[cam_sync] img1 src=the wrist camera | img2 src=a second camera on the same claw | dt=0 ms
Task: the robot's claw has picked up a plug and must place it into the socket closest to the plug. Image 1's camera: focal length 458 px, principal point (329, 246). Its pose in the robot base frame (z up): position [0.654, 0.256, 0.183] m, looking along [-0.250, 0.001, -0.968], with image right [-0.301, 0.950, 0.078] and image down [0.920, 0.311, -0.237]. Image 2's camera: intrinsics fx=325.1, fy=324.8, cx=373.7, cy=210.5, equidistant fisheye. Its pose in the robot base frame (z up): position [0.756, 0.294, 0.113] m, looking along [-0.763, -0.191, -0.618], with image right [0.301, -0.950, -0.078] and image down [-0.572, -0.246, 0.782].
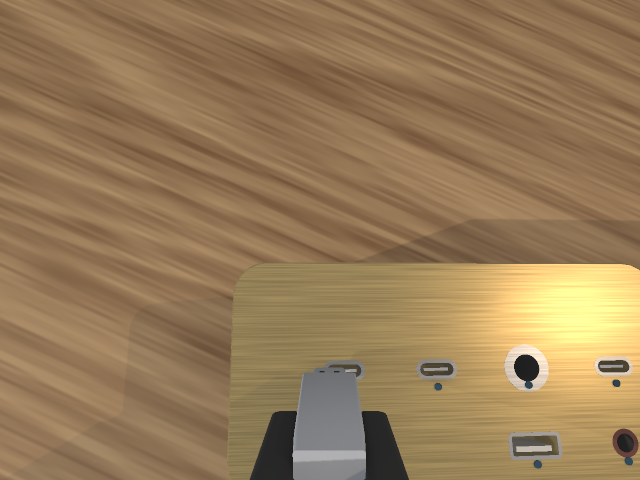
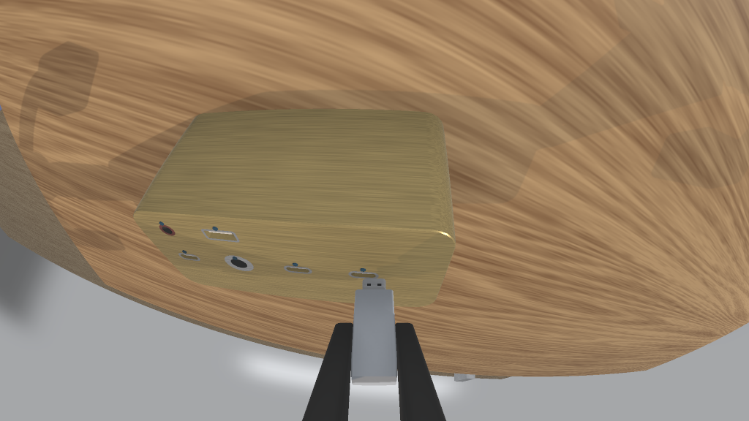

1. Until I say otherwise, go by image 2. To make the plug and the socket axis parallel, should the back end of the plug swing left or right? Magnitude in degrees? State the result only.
3 degrees left
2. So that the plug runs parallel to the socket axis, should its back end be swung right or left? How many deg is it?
3 degrees left
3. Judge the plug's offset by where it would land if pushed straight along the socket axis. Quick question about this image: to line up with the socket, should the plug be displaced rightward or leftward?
It should be displaced leftward.
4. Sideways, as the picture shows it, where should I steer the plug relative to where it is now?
Further left
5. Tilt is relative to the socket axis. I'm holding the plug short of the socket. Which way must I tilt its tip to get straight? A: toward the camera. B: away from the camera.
A
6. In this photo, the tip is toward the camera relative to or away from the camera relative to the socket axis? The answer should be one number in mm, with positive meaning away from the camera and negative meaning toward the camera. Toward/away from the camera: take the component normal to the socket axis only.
-0.4
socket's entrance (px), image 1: (344, 370)
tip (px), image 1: (329, 371)
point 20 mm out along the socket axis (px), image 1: (354, 373)
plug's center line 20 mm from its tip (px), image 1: (329, 407)
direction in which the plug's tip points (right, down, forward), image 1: [0.00, -0.11, 0.99]
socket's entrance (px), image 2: (363, 275)
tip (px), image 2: (374, 280)
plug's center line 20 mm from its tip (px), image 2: (374, 323)
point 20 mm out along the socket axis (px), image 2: (357, 327)
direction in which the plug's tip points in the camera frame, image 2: [0.00, -0.52, 0.85]
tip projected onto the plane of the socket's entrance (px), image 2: (374, 275)
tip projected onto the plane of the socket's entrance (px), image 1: (328, 371)
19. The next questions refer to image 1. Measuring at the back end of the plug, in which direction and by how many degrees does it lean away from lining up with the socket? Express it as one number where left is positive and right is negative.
+4°
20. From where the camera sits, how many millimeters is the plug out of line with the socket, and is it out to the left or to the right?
4.0 mm, to the left
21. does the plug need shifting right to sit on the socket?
yes
